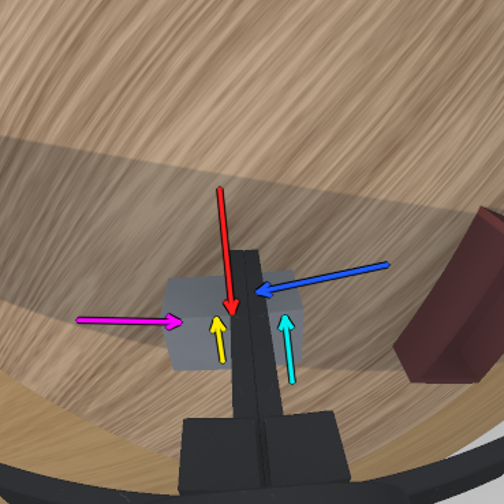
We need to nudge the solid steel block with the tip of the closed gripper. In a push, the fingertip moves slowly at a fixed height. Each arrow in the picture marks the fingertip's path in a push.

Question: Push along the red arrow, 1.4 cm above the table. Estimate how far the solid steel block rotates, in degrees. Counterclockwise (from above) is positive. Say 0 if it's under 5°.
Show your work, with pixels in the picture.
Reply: The push goes from (219, 189) to (232, 312).
In the picture, it goes mostly down.
The center of mass is at (233, 322).
The push's line passes through the center of mass.
Pushing down, through the center of mass, slides it with almost no turn.
Answer: 0
